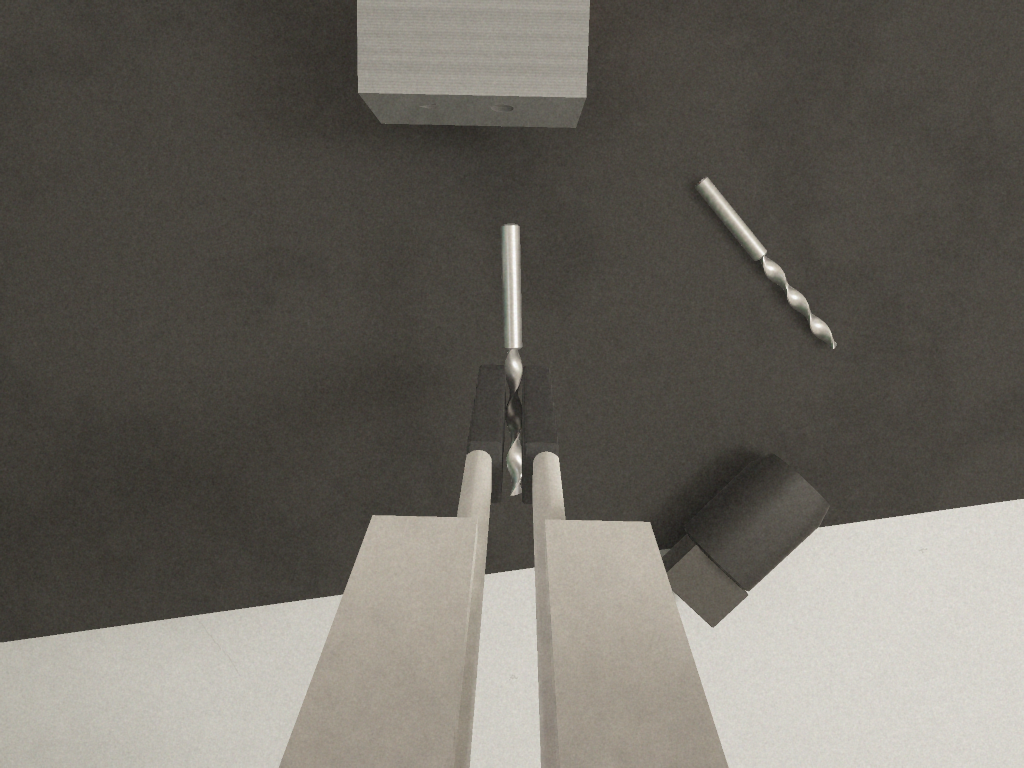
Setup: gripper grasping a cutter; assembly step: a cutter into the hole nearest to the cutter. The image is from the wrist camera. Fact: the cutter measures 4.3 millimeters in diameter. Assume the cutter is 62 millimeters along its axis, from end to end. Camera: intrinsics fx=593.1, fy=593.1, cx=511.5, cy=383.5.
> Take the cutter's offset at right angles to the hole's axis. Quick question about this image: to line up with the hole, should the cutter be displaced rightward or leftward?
It should be displaced leftward.
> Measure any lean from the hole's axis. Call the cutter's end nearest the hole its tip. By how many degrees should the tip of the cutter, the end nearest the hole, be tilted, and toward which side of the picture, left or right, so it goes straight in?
2.6° to the right
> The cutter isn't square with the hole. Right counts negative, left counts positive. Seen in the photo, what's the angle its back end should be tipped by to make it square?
2.6°
